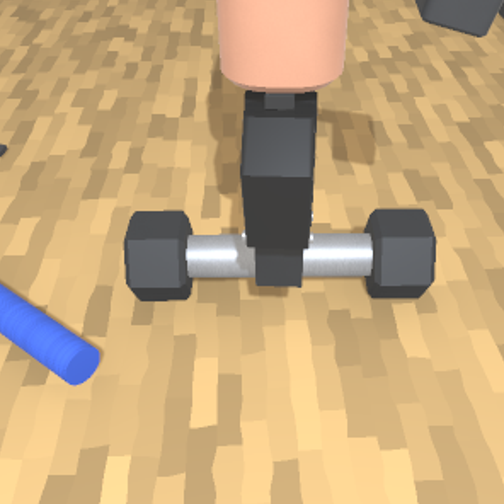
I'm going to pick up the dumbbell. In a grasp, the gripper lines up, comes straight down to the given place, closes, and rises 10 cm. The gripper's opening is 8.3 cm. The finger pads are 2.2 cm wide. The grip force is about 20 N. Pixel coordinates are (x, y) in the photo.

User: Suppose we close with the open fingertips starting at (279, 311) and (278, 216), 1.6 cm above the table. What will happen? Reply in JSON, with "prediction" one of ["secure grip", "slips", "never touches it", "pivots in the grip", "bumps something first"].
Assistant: {"prediction": "secure grip"}
